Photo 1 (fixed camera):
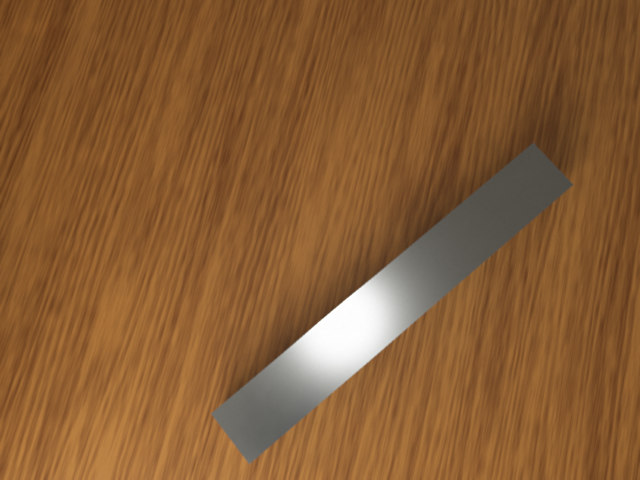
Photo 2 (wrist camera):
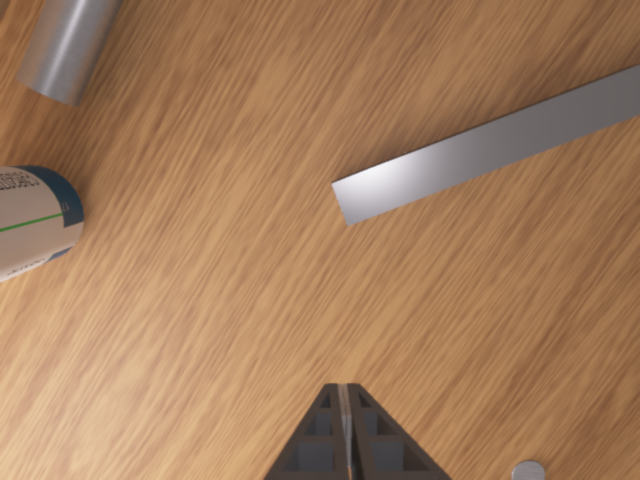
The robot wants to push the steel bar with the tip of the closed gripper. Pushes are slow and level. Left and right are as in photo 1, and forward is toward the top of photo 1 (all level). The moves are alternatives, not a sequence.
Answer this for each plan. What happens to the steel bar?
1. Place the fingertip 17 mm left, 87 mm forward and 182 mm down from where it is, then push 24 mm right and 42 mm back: It slides, and turns counterclockwise by about 15° (seen from above).
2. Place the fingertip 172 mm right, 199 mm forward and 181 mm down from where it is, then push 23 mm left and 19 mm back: It slides along with almost no turn.
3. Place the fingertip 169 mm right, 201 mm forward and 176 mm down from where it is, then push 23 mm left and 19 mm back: It slides along with almost no turn.
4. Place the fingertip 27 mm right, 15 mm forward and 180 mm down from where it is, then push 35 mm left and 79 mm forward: It slides, and turns clockwise by about 25° (seen from above).
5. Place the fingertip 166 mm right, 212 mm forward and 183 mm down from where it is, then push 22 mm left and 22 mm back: It slides along with almost no turn.
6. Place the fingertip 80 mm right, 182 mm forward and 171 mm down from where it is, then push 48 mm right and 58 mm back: It slides, and turns clockwise by about 25° (seen from above).
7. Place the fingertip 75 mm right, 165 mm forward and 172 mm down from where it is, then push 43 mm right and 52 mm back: It slides, and turns clockwise by about 30° (seen from above).
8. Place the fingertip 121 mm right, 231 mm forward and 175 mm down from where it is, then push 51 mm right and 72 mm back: It slides, and turns clockwise by about 20° (seen from above).
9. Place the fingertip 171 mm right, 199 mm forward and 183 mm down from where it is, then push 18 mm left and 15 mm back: It slides along with almost no turn.
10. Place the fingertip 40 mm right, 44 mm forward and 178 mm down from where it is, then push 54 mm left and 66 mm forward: It slides, and turns clockwise by about 35° (seen from above).
